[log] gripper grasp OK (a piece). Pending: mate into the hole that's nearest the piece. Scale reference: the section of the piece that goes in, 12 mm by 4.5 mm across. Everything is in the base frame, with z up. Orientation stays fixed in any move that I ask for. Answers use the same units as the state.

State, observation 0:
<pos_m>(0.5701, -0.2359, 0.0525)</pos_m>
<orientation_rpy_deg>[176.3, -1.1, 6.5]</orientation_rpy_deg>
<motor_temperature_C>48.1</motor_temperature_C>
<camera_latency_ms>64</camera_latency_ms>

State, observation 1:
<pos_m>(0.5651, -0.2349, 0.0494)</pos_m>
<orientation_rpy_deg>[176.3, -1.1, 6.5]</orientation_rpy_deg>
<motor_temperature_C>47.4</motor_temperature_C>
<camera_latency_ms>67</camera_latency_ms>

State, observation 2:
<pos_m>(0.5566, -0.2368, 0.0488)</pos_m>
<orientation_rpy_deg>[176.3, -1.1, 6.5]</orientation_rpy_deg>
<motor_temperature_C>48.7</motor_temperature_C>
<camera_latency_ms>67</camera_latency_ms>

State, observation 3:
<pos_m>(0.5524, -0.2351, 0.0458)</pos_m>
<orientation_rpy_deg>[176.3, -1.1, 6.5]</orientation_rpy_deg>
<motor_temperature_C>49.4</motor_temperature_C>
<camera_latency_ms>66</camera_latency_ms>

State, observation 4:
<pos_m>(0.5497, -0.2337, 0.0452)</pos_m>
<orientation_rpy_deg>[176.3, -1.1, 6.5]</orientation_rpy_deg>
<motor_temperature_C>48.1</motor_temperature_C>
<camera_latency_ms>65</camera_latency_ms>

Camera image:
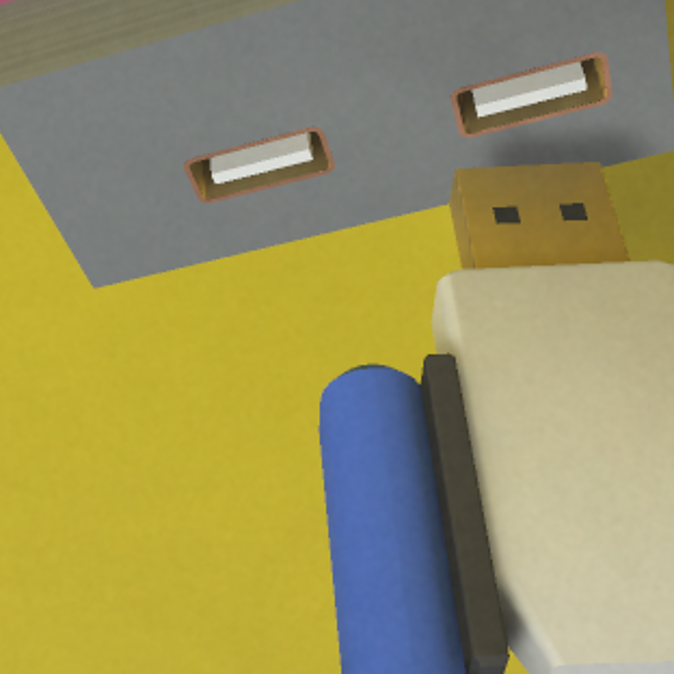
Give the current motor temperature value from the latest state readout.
48.1 C
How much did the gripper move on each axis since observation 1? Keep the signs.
(-0.0154, 0.0012, -0.0042)
